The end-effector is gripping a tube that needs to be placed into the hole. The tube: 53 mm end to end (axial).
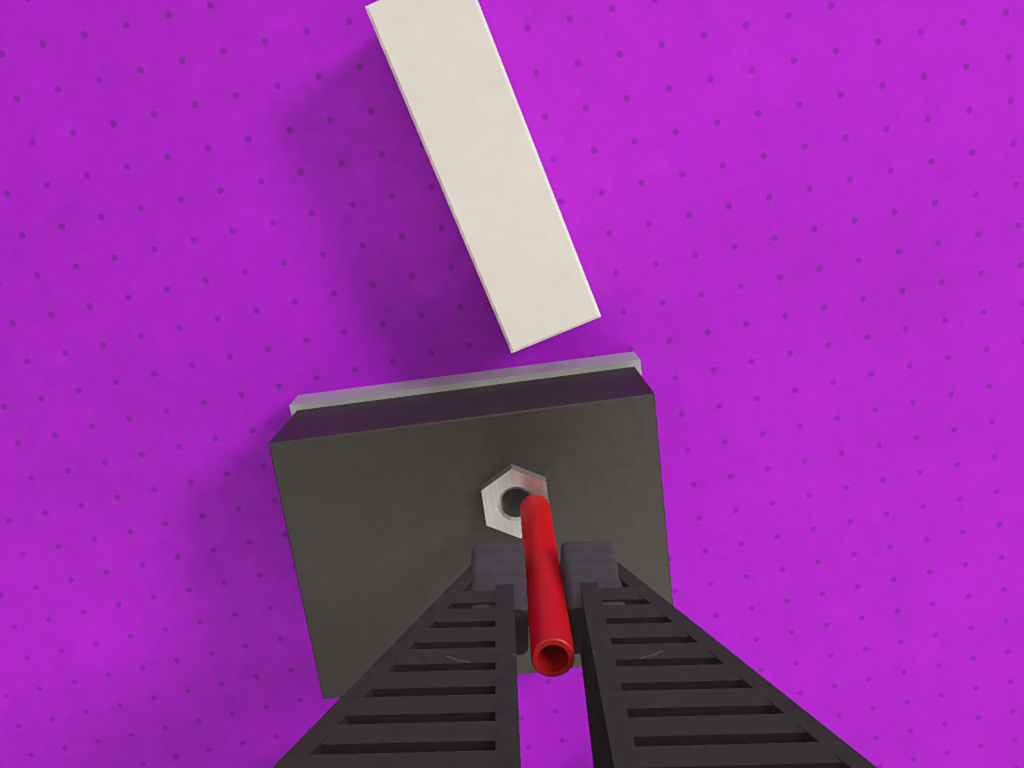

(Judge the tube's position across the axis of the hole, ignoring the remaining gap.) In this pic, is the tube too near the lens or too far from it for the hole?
Too far
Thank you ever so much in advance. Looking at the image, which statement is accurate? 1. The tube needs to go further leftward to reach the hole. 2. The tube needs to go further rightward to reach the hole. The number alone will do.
1
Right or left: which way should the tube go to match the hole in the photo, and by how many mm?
Left, 4 mm
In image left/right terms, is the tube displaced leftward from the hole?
No
